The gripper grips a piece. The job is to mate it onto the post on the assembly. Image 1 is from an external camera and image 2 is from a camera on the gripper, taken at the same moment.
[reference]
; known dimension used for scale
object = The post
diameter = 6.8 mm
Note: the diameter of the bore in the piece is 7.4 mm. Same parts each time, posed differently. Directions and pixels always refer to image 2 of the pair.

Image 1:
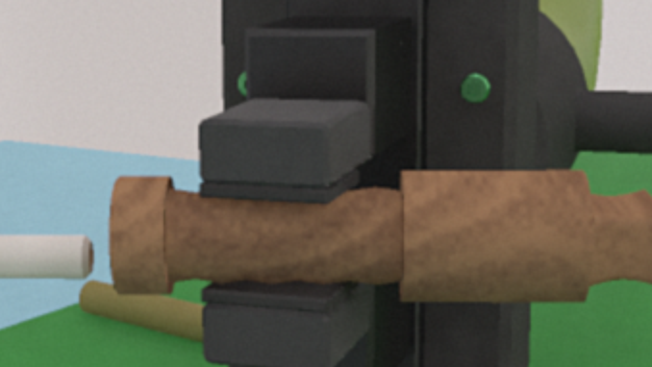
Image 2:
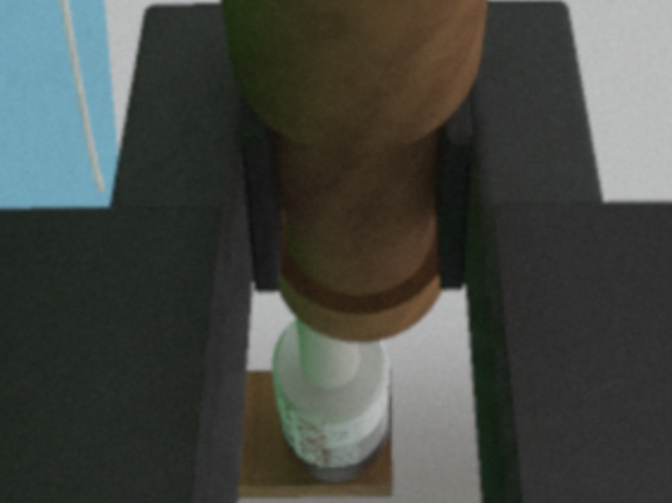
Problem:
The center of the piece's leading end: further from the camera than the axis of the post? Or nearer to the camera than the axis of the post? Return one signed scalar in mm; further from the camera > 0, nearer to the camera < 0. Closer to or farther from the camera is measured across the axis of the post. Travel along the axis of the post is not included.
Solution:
1.1
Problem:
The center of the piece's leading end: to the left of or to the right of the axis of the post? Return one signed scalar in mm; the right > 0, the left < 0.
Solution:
3.9
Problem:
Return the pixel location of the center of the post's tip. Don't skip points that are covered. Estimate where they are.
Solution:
(324, 284)

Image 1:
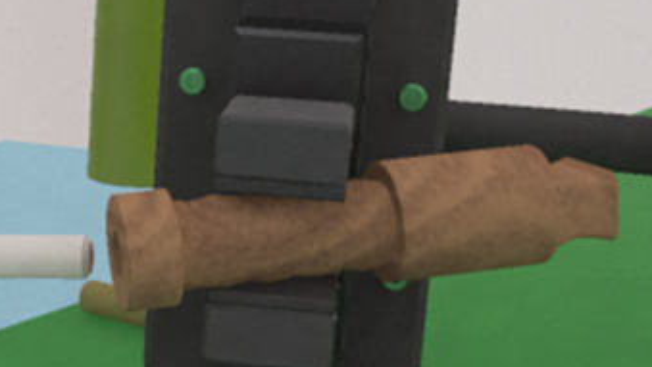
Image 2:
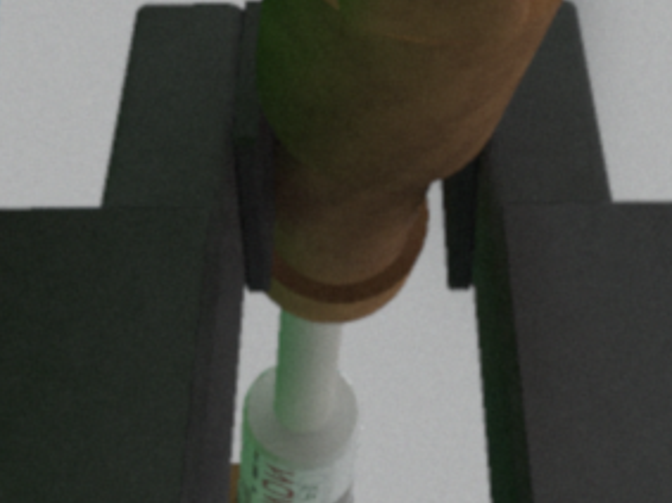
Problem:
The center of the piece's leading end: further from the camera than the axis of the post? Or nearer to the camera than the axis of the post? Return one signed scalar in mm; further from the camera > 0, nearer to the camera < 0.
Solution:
2.4
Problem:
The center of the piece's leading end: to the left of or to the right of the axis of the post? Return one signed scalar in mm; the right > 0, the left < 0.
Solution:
1.1
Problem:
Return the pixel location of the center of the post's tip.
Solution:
(314, 280)

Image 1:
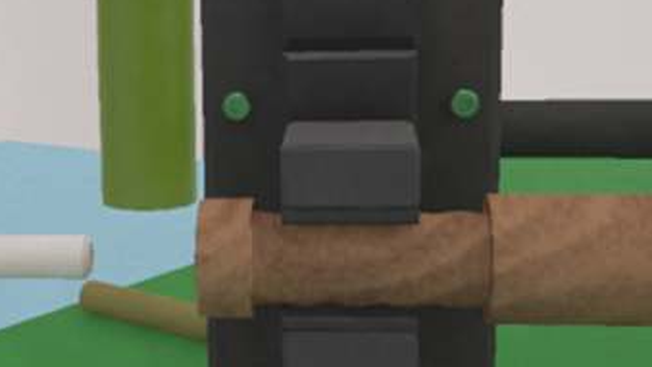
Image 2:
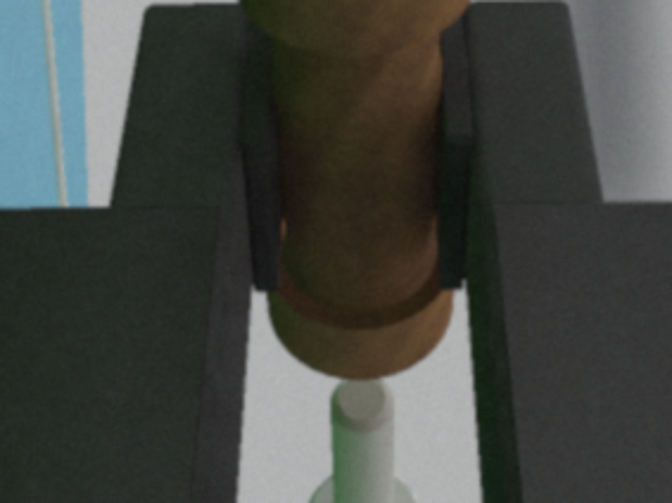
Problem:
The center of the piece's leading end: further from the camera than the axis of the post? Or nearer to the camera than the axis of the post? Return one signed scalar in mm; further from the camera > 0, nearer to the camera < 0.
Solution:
0.0
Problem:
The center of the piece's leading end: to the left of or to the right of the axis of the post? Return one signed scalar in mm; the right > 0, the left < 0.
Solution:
0.0
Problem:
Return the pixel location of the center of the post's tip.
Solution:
(362, 398)

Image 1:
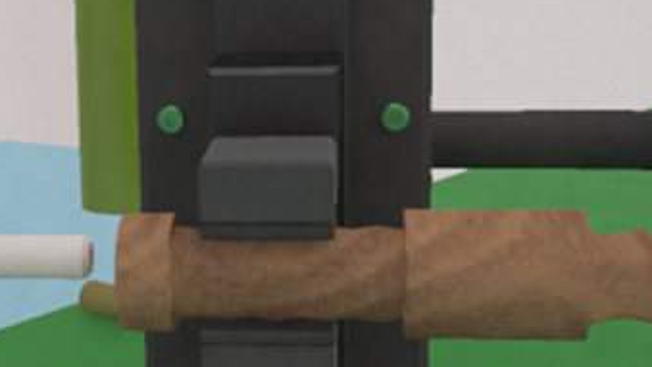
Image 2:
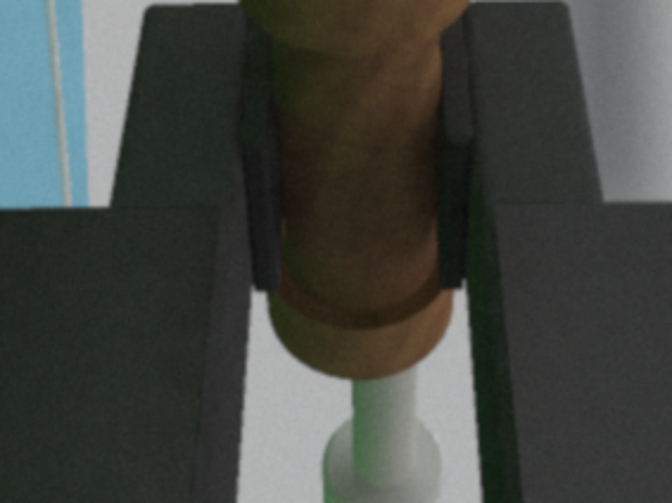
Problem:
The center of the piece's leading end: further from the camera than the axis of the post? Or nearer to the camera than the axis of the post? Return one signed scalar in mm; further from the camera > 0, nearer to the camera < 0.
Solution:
0.0
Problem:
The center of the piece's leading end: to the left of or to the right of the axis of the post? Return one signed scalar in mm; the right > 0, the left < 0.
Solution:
-2.3
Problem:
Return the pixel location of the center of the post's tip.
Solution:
(384, 329)

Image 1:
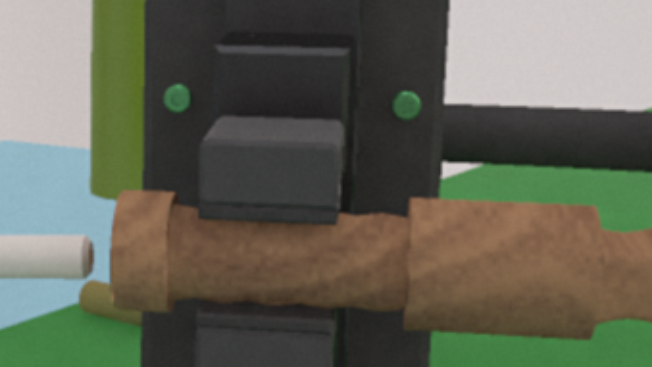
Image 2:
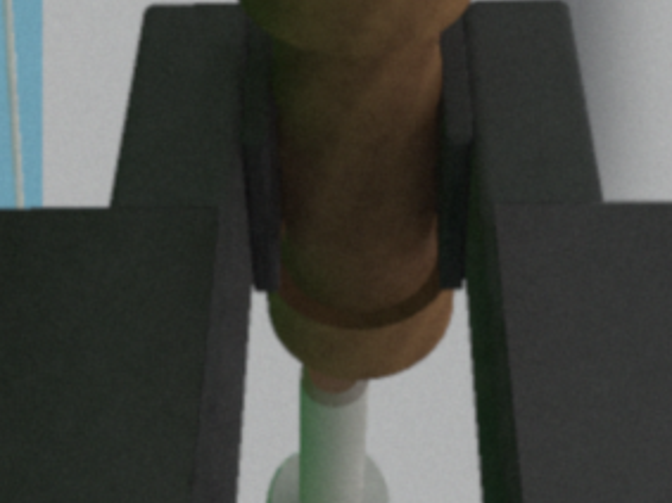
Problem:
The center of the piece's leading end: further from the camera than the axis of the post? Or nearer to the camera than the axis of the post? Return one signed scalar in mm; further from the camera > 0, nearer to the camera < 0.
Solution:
4.5
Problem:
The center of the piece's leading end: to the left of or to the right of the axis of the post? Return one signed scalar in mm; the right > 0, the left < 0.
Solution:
2.2
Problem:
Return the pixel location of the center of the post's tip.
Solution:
(334, 370)
